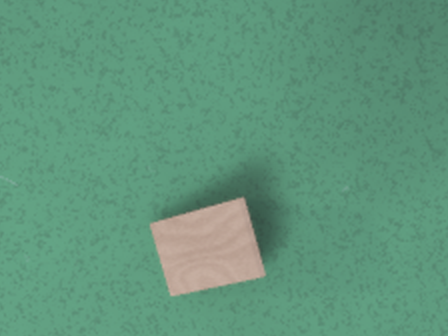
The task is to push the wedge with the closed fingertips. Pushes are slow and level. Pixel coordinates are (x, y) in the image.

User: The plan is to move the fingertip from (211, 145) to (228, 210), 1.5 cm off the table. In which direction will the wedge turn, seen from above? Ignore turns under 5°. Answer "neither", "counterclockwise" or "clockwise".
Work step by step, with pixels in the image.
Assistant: In the image, it goes mostly down.
The center of mass is at (218, 244).
The push's line passes right of the center of mass.
Pushing down, right of the center of mass, turns it clockwise.
Answer: clockwise
